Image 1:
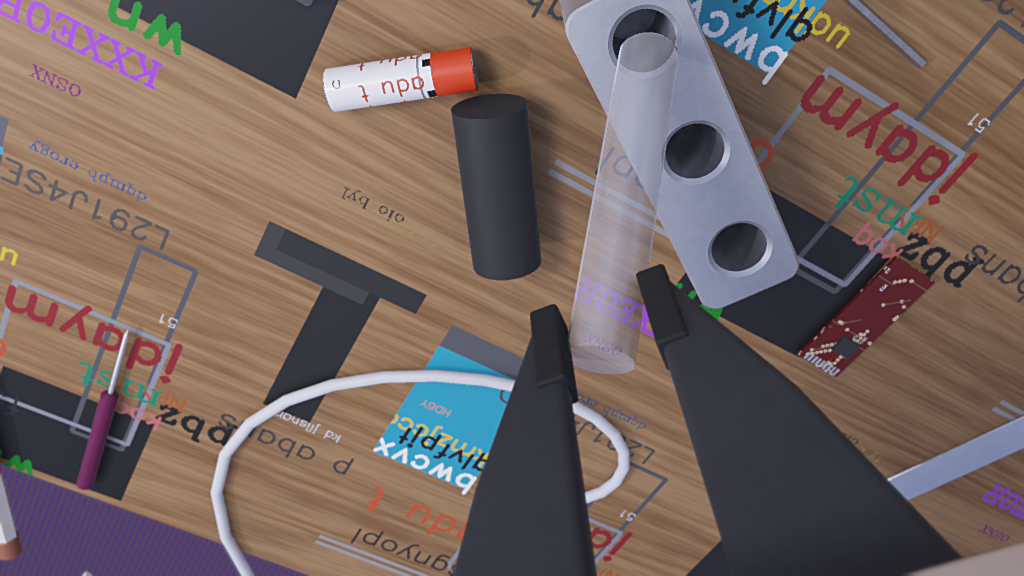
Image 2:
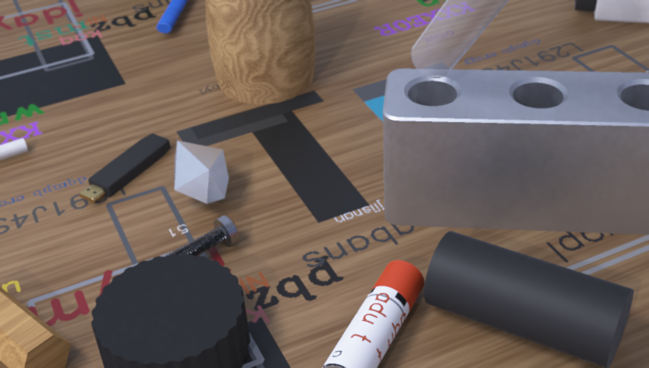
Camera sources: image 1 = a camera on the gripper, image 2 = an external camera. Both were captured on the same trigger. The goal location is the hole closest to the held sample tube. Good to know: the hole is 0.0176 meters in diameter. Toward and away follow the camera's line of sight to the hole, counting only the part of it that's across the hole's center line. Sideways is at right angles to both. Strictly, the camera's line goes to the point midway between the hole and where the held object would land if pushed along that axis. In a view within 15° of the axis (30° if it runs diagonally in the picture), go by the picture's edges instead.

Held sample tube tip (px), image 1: x=649, y=51
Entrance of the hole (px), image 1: x=644, y=42
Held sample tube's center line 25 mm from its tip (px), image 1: x=637, y=127
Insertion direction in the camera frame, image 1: [0.01, -0.51, 0.86]
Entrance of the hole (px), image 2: x=432, y=90
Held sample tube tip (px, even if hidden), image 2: x=430, y=59
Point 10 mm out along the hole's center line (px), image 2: x=433, y=66
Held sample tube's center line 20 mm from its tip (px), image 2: x=454, y=29
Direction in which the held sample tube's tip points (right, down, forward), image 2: [-0.28, 0.37, 0.88]
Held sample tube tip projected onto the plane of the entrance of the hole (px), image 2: x=429, y=90
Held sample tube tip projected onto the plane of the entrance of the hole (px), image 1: x=643, y=39

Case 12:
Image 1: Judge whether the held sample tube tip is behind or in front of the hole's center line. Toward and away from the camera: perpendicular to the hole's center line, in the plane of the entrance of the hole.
In front

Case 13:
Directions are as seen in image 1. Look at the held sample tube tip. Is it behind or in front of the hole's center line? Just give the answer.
In front

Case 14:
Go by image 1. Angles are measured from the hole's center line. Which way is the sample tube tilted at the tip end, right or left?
Right

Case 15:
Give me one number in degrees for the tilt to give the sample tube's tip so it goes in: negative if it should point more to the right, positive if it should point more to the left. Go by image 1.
+26°

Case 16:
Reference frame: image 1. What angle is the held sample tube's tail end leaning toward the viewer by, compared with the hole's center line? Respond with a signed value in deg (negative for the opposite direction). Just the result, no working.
-24

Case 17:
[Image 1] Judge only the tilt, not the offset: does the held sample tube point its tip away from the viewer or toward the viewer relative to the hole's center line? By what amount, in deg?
Toward, 24°

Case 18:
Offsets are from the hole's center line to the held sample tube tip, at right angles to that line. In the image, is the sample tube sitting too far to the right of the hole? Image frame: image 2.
No

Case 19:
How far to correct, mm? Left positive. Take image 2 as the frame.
-0.9 mm
